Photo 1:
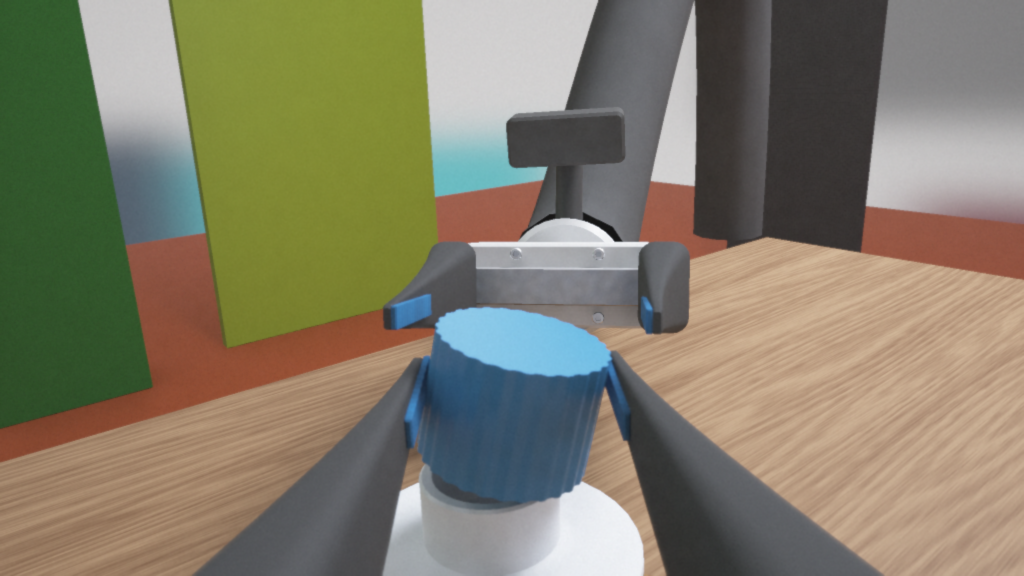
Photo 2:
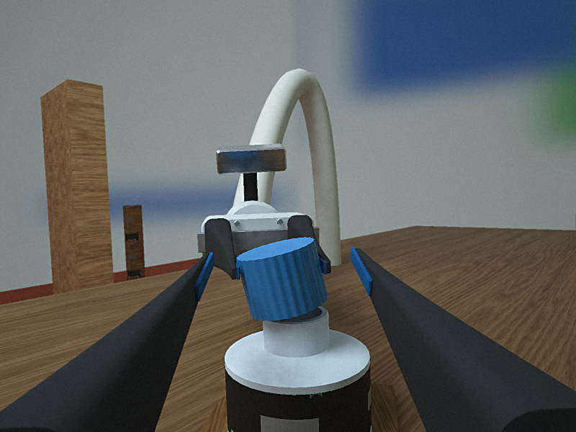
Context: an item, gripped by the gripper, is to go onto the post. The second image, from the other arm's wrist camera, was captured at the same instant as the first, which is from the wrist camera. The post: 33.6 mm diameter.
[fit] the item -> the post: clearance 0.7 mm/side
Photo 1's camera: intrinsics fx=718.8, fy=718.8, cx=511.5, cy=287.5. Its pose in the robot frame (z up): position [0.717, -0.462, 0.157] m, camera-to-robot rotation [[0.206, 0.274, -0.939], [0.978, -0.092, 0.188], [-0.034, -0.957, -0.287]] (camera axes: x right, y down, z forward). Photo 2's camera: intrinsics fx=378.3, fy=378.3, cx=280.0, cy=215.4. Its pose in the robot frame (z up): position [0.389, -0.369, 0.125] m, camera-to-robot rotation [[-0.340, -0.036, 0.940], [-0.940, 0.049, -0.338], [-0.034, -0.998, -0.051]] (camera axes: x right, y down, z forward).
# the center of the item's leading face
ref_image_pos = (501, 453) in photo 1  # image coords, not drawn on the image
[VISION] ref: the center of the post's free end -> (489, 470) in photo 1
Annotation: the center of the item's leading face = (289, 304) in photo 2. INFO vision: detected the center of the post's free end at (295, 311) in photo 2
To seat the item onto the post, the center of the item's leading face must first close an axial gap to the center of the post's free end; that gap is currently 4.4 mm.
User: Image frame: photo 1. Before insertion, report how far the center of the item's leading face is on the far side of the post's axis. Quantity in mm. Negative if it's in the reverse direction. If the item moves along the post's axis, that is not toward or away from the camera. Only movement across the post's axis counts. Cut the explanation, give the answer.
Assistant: 0.2
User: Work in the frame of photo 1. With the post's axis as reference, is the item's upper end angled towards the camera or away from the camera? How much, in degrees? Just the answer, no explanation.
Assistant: 0°
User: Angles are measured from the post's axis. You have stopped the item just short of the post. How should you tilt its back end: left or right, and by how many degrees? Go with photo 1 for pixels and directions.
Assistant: Left, 12°
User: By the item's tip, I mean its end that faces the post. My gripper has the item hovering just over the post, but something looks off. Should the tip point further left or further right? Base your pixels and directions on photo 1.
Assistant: Further right.
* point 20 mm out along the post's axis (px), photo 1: (485, 394)
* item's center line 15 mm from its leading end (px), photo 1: (512, 396)
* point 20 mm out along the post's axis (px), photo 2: (294, 273)
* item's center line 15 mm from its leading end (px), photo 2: (282, 275)
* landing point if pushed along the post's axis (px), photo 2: (289, 312)
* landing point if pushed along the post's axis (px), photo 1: (502, 469)
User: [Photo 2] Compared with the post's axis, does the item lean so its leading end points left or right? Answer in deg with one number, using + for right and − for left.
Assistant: 12
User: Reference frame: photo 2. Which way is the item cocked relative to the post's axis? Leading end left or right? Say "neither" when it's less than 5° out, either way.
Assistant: right
